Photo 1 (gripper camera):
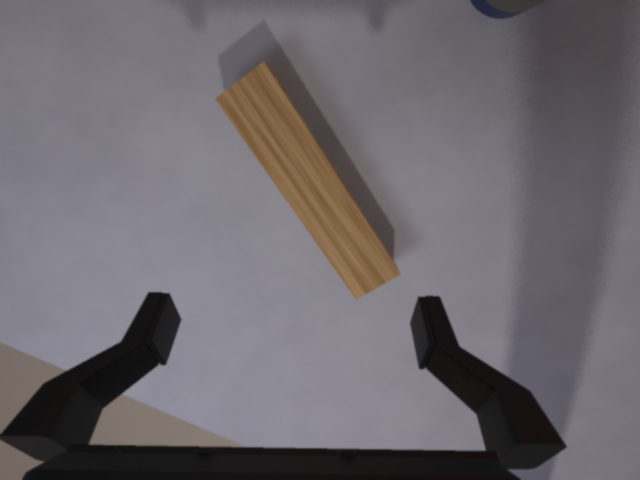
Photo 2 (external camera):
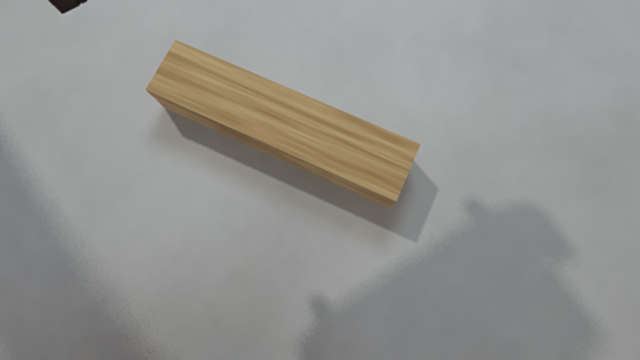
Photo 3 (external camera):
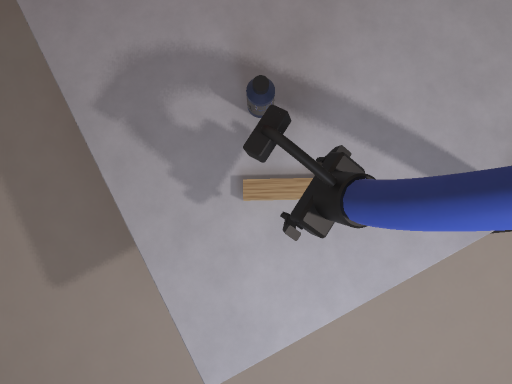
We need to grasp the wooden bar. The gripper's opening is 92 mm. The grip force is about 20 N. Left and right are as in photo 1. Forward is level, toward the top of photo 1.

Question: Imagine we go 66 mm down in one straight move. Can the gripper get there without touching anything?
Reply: Yes
